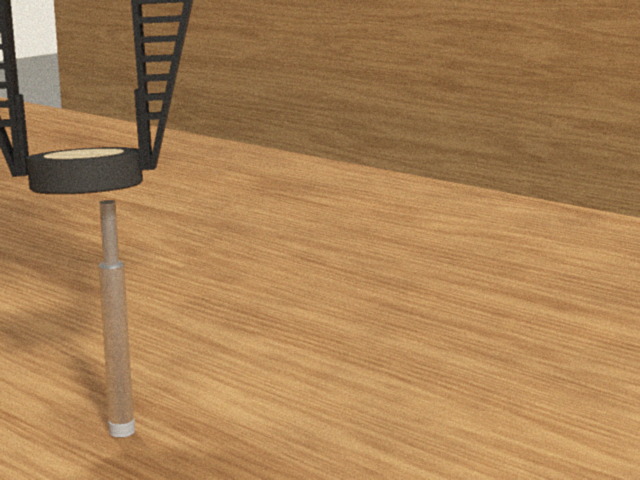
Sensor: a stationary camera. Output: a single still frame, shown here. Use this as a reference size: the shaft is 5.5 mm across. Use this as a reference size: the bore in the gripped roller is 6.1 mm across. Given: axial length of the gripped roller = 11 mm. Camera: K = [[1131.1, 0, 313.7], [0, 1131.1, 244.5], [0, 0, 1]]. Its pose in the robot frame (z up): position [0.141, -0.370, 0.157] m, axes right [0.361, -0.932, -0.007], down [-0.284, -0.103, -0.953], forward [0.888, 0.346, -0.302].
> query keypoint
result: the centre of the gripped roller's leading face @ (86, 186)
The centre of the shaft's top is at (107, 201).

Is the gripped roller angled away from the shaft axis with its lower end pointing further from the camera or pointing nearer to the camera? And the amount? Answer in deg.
nearer, 7 deg

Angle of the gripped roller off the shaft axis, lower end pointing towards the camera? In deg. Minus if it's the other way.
+7

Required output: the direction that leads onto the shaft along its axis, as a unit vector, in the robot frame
[0.00, 0.00, -1.00]

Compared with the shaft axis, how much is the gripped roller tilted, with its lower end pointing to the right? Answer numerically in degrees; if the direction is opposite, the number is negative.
+1

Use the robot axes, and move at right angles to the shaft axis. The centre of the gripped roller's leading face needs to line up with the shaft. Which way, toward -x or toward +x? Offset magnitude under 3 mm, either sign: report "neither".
+x

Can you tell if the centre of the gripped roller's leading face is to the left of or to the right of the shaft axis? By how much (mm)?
left, 6.5 mm

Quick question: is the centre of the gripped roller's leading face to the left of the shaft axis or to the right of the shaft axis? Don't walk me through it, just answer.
left

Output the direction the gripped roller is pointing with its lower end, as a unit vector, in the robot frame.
[-0.09, -0.08, -0.99]

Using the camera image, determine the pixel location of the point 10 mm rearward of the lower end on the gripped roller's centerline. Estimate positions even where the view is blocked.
(84, 157)

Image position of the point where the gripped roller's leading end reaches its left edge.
(29, 190)

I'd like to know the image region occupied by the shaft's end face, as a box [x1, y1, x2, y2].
[99, 199, 115, 204]

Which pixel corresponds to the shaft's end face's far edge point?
(107, 199)

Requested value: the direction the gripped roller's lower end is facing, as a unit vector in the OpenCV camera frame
[0.05, 0.98, 0.19]

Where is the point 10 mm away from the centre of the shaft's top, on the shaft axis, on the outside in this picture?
(105, 173)

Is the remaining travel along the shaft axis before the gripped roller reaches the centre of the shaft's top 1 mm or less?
no

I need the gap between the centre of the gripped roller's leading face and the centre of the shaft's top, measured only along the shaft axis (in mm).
6.1 mm

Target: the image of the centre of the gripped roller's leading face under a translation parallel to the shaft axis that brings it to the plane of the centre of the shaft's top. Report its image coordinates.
(88, 203)

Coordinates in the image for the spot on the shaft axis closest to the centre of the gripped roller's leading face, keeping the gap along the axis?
(106, 184)

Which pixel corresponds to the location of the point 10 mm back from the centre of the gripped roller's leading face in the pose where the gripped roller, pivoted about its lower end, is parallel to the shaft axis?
(84, 157)
